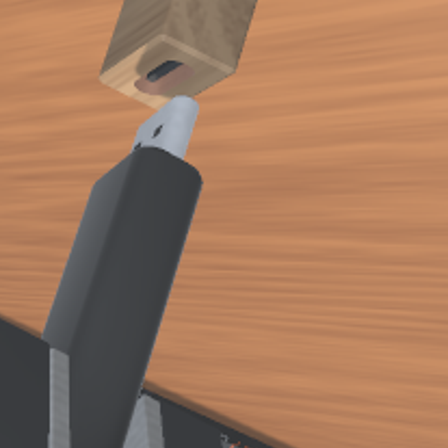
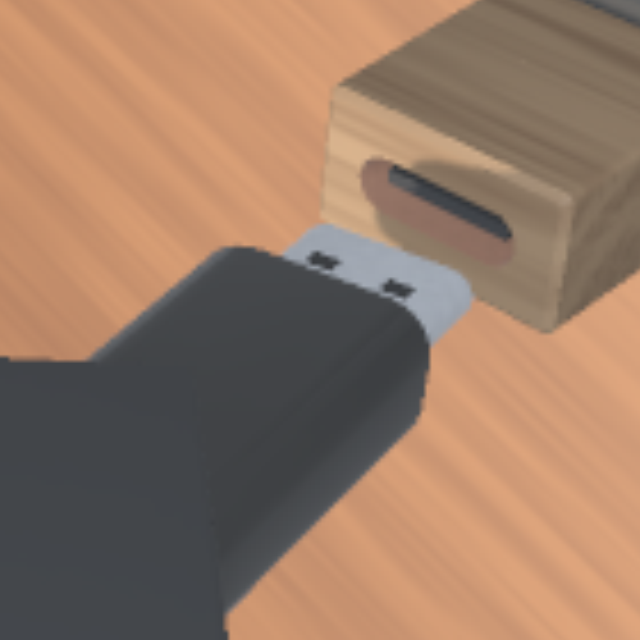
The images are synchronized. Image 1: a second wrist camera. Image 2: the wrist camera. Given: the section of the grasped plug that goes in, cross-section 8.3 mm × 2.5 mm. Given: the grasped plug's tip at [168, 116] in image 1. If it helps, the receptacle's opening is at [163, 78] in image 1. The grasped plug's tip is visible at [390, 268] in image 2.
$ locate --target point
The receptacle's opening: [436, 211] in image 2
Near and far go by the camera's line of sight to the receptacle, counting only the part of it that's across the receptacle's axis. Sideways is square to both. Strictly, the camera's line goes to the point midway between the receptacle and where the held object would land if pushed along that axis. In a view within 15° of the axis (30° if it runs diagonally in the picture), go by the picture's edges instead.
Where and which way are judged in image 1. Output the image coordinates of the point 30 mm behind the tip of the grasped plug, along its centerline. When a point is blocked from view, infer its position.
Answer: [72, 414]
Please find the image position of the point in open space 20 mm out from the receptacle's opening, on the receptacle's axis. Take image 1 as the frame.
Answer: [97, 285]
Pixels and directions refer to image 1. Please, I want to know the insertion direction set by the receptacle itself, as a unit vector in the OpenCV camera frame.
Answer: [0.30, -0.92, 0.24]
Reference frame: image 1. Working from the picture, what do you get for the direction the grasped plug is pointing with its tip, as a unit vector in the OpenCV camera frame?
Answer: [0.30, -0.85, 0.43]
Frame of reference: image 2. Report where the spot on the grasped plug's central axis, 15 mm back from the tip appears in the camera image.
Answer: [227, 417]
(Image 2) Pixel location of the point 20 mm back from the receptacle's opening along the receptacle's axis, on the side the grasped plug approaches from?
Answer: [142, 403]
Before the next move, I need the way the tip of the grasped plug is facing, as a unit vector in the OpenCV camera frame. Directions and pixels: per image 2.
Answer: [0.57, -0.43, 0.70]
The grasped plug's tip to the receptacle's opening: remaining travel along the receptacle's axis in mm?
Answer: 3.0 mm
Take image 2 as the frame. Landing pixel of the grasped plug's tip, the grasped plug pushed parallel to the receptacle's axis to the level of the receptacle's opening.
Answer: [431, 240]
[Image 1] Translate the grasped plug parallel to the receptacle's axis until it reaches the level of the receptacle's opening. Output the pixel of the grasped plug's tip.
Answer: [178, 86]
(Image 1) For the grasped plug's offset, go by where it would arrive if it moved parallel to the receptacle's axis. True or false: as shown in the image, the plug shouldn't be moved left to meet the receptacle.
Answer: False
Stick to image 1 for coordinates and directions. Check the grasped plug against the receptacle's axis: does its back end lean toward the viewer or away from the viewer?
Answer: toward
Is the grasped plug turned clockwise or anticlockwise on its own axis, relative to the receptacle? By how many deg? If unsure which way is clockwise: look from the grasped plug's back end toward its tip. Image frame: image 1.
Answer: 0°
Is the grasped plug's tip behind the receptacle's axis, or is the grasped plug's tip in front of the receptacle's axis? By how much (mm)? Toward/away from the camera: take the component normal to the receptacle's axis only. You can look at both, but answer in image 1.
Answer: behind, 0.6 mm
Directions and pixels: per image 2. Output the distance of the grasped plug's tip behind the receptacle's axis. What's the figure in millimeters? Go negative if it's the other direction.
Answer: 1.3
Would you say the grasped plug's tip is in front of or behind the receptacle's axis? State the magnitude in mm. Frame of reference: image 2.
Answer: behind, 1.3 mm
